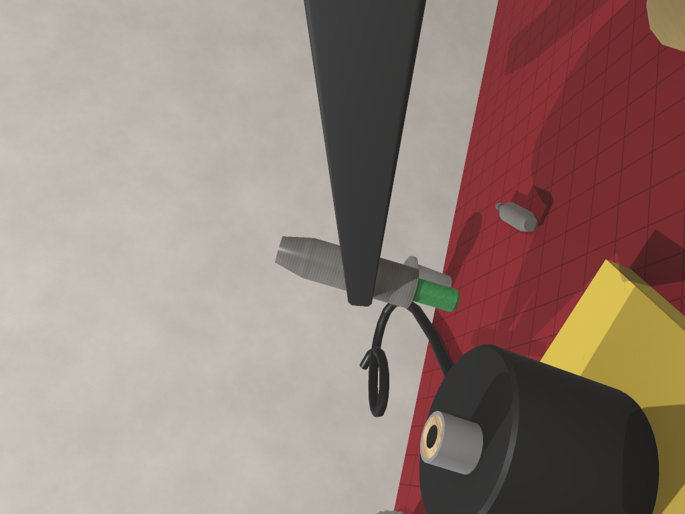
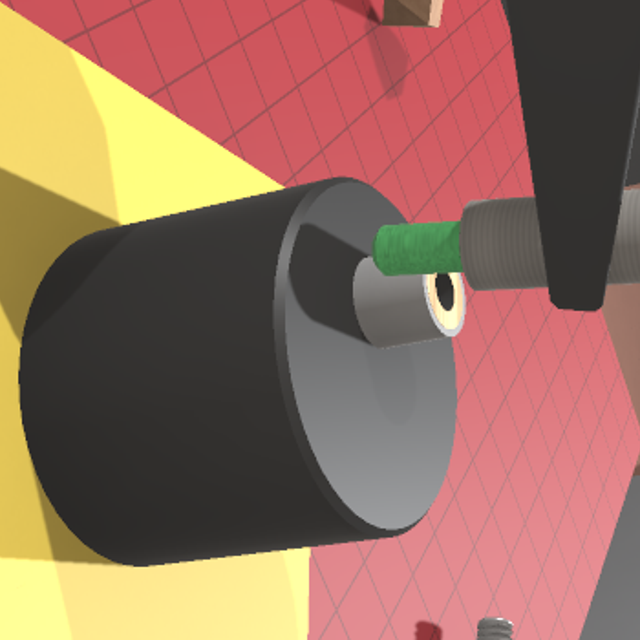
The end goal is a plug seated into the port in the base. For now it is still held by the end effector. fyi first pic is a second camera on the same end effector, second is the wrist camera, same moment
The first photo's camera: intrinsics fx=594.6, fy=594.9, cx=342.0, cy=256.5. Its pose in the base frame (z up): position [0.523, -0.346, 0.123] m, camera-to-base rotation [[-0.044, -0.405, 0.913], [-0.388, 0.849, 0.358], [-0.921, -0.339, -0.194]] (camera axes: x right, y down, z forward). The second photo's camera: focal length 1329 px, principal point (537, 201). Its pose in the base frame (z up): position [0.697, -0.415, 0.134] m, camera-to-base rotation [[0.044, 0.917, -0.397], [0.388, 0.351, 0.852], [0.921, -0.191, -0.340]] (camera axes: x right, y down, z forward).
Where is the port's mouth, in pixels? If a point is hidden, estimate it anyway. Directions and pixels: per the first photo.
(432, 436)

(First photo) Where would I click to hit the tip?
(456, 301)

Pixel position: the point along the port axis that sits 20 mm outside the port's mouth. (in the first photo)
(357, 413)

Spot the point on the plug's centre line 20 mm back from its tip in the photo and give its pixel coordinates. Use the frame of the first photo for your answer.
(375, 277)

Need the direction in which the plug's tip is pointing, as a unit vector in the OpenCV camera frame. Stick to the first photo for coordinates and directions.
[0.96, 0.28, 0.07]

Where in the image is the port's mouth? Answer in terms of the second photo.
(444, 289)

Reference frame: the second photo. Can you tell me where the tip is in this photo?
(378, 251)

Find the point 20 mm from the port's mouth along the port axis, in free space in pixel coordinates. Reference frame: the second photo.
(584, 263)

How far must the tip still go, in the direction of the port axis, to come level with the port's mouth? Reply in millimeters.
8.2 mm

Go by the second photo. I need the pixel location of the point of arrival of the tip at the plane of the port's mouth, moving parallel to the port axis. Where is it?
(313, 264)

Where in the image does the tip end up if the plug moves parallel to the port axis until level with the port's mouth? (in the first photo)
(487, 312)

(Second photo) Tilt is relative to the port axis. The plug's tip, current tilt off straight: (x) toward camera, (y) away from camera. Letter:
x

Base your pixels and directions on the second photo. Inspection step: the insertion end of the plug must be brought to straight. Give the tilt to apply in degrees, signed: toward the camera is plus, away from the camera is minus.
-4°

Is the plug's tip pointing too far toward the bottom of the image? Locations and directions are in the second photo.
No

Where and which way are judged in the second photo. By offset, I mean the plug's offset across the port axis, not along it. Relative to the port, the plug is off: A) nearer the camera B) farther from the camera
A

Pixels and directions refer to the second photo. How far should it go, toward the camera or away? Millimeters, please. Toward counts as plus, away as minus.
-33.0 mm
